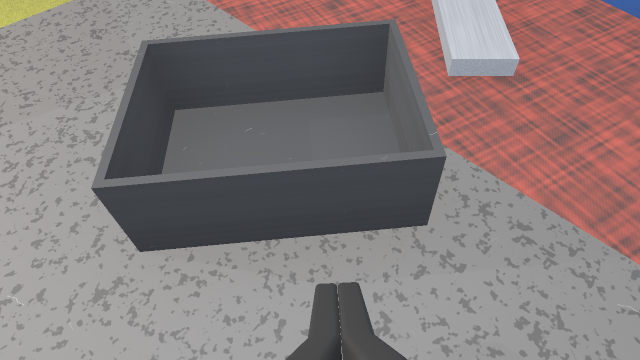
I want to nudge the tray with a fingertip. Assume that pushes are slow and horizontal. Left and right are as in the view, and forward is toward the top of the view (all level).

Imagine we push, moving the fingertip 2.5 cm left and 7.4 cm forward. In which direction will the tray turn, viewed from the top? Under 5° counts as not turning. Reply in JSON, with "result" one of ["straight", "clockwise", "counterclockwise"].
{"result": "straight"}

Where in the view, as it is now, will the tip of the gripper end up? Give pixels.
(282, 151)

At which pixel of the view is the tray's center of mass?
(277, 136)

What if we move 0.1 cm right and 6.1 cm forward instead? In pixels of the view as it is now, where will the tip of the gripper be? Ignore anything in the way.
(336, 170)

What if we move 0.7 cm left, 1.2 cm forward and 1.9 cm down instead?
(322, 287)
